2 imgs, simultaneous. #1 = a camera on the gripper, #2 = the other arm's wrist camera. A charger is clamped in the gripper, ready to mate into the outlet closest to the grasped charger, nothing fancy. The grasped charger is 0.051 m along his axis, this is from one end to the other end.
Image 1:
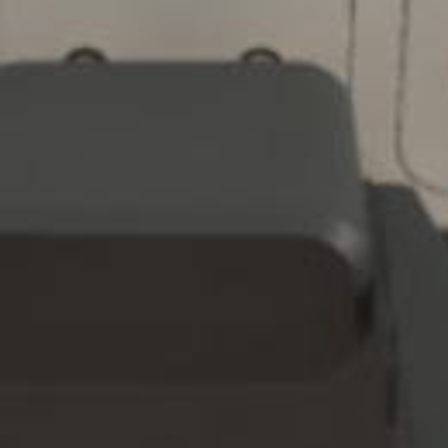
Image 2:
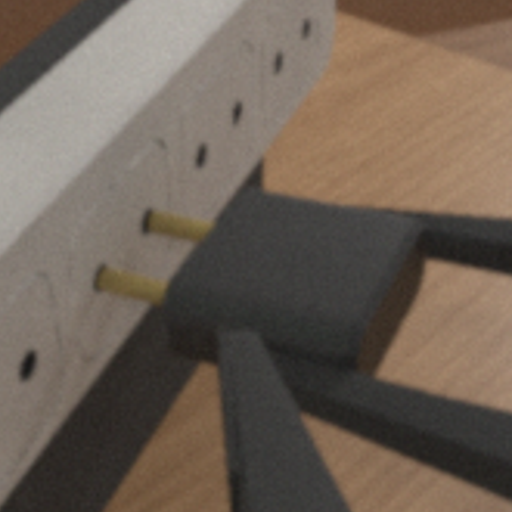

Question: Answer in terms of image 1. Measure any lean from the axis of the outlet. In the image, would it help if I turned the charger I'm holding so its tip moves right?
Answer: No
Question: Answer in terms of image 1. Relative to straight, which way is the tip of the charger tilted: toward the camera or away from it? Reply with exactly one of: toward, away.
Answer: away
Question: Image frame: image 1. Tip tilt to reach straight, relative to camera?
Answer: 3° toward the camera.
